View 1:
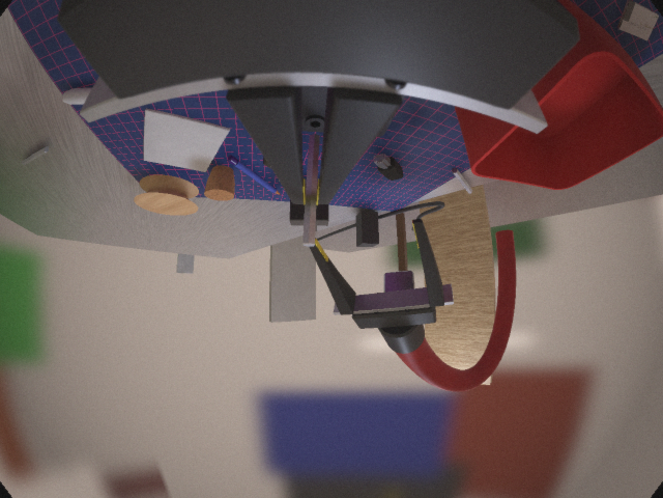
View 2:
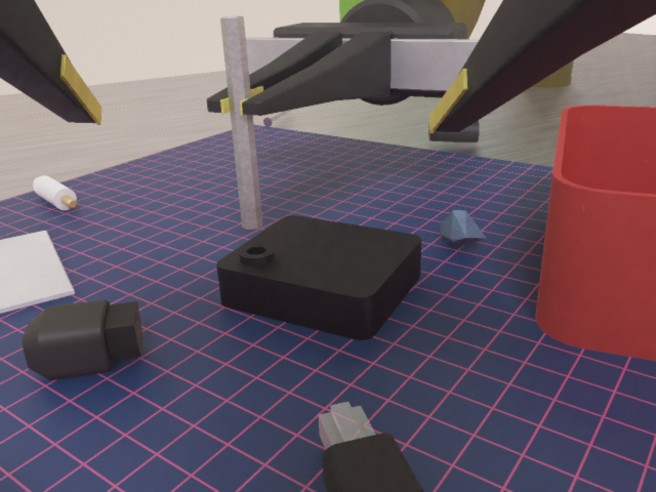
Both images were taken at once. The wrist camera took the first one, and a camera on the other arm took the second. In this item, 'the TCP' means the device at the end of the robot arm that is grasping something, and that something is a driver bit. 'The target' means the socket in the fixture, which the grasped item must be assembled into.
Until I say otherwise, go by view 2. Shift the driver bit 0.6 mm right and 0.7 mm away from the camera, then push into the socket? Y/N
No. Swing the driver bit's rear end 2° toward the camera, pivoting on its leading end. Roll it 2° clockwise, as seen from its rear end. Then make that move, and push it straight in.
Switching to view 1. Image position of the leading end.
(314, 136)
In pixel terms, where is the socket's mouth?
(315, 124)
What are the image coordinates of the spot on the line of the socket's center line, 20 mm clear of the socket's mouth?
(314, 148)
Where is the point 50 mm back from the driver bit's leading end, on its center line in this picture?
(310, 205)
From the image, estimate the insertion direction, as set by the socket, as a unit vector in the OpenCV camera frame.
[0.00, -0.99, 0.17]
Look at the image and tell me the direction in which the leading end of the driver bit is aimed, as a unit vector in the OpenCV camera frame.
[0.02, -0.98, 0.20]
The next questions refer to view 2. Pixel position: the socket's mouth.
(256, 250)
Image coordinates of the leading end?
(252, 227)
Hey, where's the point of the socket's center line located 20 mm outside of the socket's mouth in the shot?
(252, 201)
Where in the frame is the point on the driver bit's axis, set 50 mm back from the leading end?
(239, 90)
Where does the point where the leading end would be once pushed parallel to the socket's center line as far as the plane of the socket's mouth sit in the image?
(254, 251)
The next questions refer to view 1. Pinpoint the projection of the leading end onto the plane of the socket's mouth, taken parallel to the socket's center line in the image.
(315, 125)
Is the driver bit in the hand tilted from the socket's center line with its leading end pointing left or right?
Right
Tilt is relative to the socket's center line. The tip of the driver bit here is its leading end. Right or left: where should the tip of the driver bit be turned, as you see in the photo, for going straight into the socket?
left
